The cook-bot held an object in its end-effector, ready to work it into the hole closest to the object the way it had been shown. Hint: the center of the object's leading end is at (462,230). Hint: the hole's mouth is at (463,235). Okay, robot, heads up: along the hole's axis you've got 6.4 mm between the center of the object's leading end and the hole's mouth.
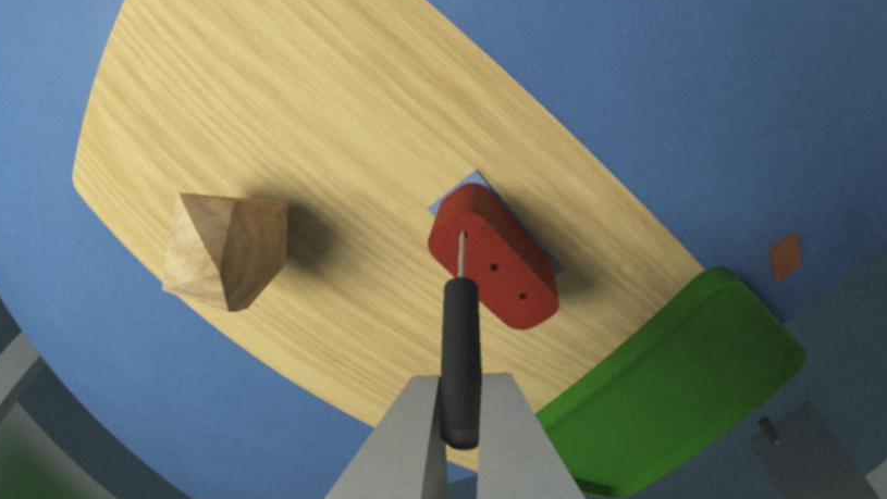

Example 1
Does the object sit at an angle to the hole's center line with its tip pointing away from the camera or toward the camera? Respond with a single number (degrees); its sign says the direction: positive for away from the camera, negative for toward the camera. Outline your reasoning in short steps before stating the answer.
If it were straight, the object would be seen about 30° from end-on
It's seen about 41° from end-on
Its tail end leans 41 - 30 = 11° away from the camera, so its tip points toward the camera
So: -11
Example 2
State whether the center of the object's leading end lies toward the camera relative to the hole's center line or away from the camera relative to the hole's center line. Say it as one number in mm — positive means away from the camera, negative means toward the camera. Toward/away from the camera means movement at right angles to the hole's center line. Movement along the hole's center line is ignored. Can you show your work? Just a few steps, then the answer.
Tip at (462,230), hole at (463,235)
Gap along the axis ≈ 6.4 mm
Pushed straight in, it lands at (464,221)
Its miss has a component of 14.1 px toward the camera
Scale that way ≈ 2.53 px/mm
Offset = 14.1 / 2.53 = 5.6 mm
So: -5.6
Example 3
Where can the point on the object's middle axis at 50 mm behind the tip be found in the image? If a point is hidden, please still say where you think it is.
(461,365)
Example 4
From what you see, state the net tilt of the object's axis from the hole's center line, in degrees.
12 degrees
